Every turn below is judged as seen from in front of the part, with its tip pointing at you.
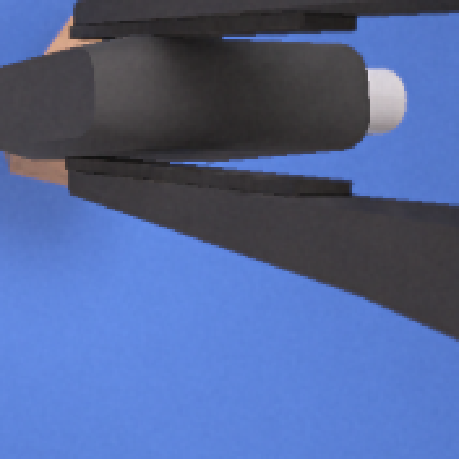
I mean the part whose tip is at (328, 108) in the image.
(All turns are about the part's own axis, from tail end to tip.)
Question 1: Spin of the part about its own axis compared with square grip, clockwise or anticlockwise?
Clockwise
